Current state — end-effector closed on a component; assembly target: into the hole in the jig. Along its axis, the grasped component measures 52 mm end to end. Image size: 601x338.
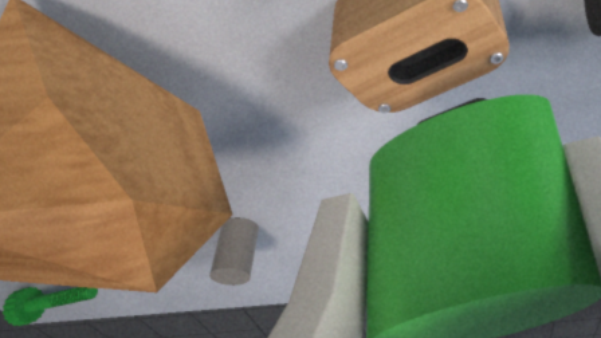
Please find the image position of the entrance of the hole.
(427, 62)
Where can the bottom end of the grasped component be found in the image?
(452, 116)
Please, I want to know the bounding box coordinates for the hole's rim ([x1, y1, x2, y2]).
[391, 40, 464, 82]
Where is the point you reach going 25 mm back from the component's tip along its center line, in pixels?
(463, 199)
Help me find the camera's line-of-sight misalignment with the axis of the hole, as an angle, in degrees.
43
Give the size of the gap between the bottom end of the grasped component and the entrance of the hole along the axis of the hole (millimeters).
24
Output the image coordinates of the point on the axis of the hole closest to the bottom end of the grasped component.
(432, 125)
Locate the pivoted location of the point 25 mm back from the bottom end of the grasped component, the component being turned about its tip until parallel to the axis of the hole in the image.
(462, 199)
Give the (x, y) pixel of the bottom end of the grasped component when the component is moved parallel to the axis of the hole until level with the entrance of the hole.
(445, 54)
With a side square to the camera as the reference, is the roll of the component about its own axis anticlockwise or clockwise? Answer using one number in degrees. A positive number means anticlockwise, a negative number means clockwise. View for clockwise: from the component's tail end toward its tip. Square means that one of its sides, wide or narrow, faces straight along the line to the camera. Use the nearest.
+23
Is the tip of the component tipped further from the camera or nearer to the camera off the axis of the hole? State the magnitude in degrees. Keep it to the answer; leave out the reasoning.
0°
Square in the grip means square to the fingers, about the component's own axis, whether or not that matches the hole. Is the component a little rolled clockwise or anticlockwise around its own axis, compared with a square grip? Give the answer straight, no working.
anticlockwise
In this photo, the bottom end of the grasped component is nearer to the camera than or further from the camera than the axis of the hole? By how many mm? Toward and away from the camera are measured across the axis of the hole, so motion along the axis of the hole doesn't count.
3 mm nearer
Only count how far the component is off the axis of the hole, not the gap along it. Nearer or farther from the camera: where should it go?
farther
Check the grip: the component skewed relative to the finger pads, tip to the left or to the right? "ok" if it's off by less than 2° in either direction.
ok
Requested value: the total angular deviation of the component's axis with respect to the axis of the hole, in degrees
0
